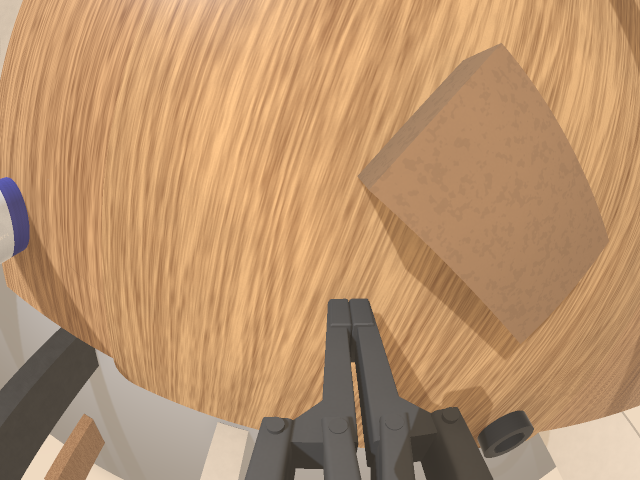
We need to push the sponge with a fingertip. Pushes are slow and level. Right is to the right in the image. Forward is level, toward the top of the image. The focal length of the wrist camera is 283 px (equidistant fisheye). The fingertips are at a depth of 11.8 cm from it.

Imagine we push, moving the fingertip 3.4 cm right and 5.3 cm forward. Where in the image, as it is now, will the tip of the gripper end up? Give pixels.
(441, 199)

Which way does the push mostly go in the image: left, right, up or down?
up

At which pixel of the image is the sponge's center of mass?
(509, 209)

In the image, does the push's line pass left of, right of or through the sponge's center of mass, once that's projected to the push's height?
Left of it

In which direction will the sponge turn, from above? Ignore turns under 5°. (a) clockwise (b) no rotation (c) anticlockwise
a
